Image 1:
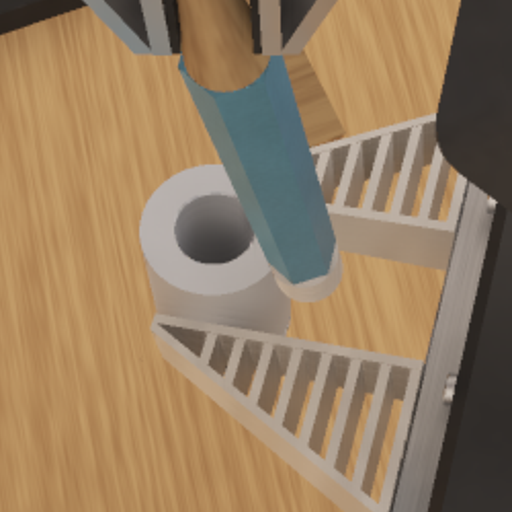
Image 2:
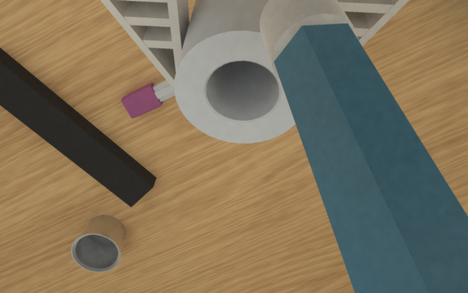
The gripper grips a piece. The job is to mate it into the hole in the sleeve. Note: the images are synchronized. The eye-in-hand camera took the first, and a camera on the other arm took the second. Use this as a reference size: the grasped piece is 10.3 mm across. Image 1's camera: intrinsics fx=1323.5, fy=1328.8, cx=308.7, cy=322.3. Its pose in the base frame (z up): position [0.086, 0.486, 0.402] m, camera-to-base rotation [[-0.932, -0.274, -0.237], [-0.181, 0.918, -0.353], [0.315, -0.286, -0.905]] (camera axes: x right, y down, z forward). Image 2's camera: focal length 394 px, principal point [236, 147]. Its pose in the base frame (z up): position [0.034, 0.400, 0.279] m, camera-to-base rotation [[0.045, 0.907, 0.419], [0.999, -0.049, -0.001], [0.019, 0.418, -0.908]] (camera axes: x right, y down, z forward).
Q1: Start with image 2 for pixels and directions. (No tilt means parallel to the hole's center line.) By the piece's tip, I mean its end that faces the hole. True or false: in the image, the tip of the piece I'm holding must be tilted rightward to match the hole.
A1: True

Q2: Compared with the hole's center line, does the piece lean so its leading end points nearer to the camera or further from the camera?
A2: nearer

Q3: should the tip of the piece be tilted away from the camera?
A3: yes

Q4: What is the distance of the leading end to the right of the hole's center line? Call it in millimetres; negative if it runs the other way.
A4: 8

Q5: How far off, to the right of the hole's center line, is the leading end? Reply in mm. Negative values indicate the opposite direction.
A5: 8

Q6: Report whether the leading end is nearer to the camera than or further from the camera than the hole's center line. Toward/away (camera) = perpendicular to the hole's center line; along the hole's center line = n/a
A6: nearer

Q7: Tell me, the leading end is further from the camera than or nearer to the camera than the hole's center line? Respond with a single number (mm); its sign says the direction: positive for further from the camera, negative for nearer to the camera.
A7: -16
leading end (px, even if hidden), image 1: [309, 271]
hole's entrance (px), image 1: [214, 227]
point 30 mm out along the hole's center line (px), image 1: [200, 119]
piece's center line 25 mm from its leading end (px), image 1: [287, 213]
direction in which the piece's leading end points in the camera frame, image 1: [0.11, 0.27, 0.96]
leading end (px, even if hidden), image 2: [296, 15]
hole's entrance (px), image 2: [242, 93]
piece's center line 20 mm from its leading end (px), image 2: [347, 122]
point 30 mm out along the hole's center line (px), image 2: [234, 247]
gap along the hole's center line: 6 mm
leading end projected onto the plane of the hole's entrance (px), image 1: [309, 288]

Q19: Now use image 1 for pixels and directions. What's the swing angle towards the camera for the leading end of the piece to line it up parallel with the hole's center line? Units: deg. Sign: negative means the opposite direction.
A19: 9

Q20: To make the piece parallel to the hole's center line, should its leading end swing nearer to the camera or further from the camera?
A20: nearer
